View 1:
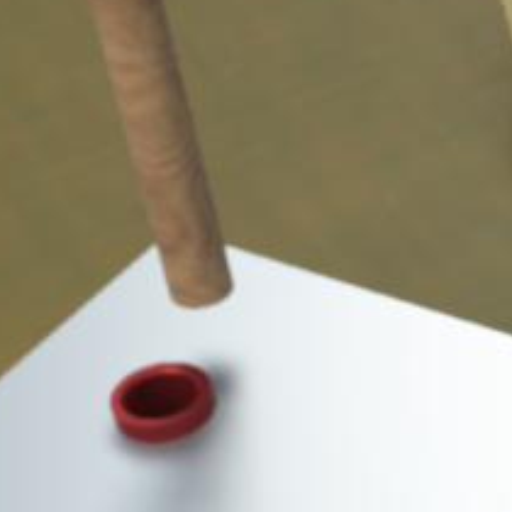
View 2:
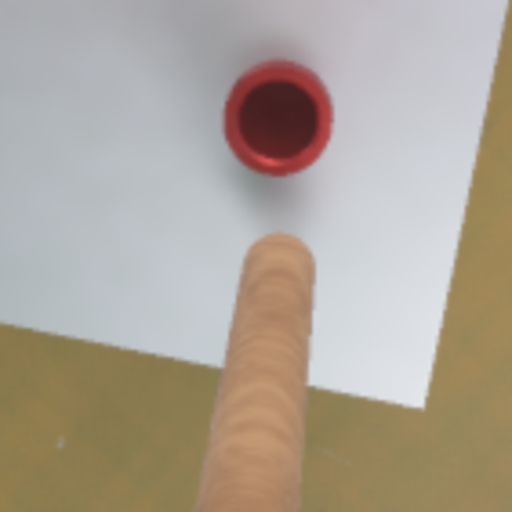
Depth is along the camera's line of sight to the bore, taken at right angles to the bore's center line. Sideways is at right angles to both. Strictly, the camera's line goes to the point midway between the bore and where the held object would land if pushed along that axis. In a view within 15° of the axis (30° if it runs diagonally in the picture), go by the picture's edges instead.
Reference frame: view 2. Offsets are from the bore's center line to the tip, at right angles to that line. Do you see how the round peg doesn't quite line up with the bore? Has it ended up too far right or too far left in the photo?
It's ended up too far right.

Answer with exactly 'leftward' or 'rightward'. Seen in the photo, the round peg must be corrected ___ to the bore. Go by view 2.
leftward

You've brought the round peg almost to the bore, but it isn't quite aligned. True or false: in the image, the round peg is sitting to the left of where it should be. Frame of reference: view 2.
False

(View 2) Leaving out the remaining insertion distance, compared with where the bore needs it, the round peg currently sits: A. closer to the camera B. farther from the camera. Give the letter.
B
